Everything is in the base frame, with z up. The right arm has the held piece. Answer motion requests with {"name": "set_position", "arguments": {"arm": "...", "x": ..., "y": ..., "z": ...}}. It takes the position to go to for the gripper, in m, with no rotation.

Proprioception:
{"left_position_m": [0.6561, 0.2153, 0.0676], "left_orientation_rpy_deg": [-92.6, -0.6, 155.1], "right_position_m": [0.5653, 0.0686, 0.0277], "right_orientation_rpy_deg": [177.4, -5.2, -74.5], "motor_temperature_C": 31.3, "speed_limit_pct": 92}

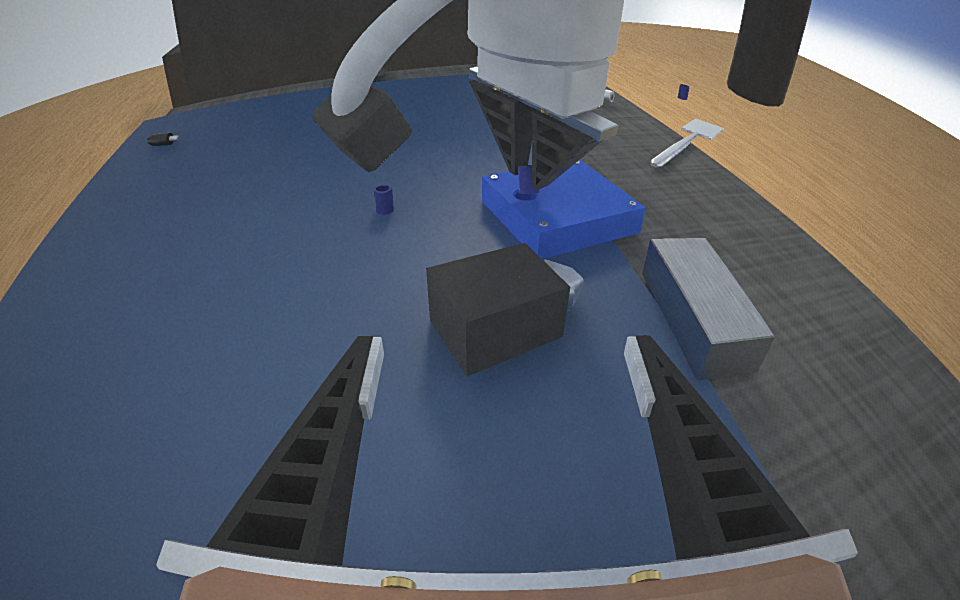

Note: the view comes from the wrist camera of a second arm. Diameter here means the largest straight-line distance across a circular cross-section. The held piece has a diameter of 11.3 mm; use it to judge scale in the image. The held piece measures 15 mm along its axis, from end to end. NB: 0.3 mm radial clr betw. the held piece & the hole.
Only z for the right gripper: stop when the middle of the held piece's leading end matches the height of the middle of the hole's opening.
{"name": "set_position", "arguments": {"arm": "right", "x": 0.5653, "y": 0.0686, "z": 0.0241}}
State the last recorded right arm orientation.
[177.4, -5.2, -74.5]
